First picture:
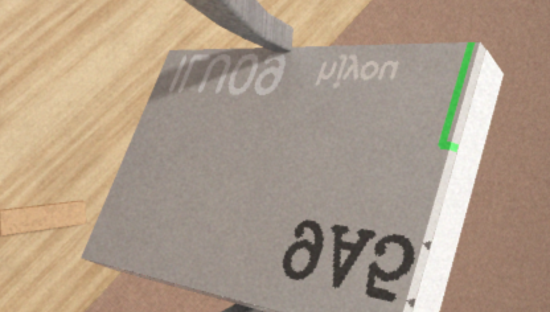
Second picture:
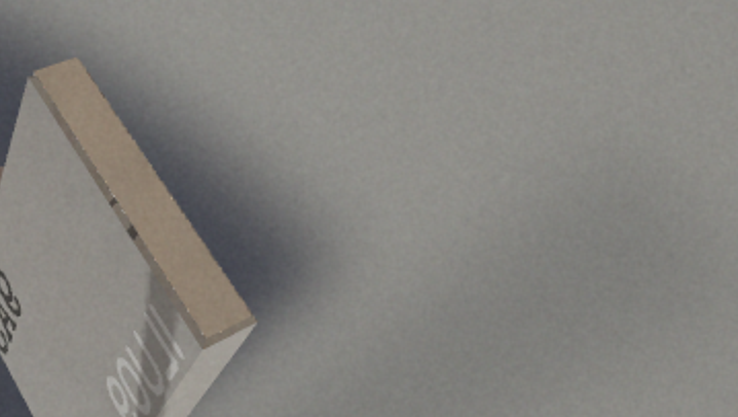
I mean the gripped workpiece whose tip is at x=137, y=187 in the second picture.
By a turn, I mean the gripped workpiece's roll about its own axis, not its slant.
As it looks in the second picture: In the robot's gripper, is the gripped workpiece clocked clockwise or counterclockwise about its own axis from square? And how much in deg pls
23° counterclockwise
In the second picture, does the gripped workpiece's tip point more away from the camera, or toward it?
Toward
